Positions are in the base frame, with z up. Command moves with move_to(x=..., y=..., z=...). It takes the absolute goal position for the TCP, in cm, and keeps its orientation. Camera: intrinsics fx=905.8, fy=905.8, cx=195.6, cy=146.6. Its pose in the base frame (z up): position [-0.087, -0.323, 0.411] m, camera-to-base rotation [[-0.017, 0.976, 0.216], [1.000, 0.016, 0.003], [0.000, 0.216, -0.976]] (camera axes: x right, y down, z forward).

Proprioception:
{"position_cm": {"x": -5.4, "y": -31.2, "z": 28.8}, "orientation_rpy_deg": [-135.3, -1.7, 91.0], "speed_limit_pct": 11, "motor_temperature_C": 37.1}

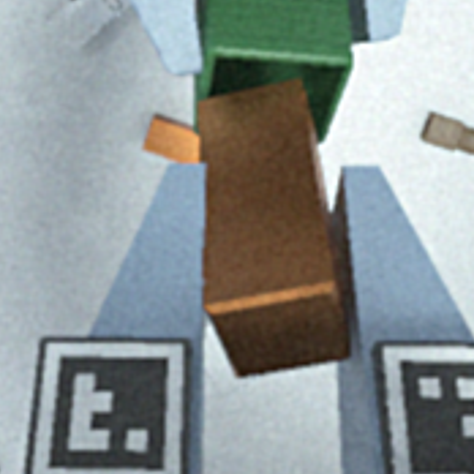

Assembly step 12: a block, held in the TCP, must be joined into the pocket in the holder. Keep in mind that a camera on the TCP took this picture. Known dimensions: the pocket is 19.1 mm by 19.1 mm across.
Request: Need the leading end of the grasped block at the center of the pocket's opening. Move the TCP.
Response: move_to(x=-5.7, y=-31.1, z=28.6)
